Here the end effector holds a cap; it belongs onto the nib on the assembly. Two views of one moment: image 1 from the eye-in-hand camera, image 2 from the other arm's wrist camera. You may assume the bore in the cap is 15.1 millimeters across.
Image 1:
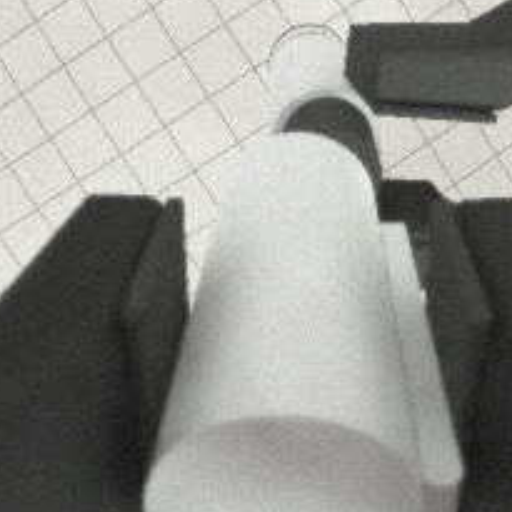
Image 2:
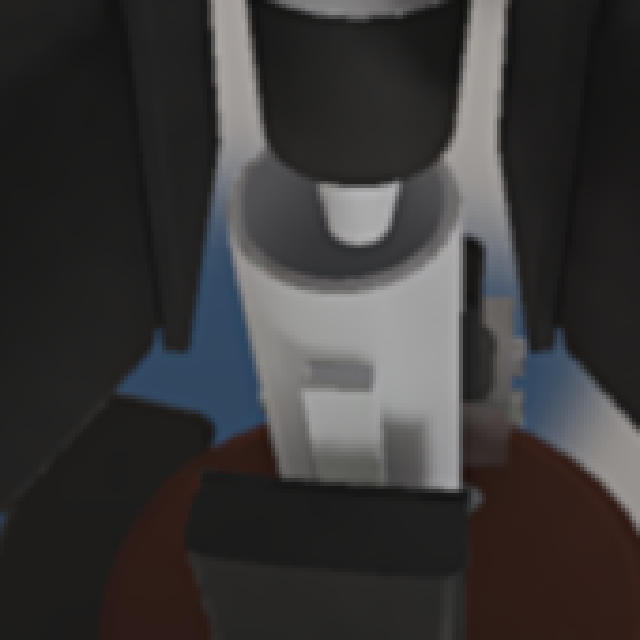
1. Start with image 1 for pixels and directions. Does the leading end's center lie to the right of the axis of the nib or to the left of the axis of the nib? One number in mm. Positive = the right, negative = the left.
-5.0

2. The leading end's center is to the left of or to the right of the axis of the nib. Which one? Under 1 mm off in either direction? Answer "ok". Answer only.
left

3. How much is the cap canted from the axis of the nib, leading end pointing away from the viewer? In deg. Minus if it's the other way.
-2

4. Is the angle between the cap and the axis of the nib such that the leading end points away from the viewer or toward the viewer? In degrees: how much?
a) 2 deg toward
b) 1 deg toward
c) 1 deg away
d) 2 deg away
a

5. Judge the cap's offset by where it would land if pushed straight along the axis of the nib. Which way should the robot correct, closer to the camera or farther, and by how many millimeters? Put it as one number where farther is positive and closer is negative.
+2.7 mm

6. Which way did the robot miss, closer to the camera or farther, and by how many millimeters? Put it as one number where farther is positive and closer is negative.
-2.7 mm

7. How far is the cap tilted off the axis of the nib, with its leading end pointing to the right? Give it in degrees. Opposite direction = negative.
+3

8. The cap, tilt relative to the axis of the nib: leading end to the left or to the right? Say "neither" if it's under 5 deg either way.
neither

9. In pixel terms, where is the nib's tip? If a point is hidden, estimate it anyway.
(342, 204)

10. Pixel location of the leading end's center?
(297, 202)

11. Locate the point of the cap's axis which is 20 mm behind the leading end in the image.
(294, 292)

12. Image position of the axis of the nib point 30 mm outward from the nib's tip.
(371, 333)

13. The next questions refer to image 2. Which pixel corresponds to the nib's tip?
(358, 221)

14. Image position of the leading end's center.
(342, 200)

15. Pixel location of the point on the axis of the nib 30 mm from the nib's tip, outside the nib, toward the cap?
(358, 440)

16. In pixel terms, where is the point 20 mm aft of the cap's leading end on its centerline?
(357, 343)

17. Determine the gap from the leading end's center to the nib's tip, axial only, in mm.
3.8

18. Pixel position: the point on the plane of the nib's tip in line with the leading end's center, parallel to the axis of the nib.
(342, 165)

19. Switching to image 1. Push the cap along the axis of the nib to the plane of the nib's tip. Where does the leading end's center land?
(296, 190)

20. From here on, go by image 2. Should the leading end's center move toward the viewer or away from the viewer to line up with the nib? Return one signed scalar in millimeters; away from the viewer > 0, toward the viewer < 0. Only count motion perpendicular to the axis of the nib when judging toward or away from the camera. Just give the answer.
-5.6

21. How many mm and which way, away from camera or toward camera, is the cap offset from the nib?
5.6 mm away from the camera.
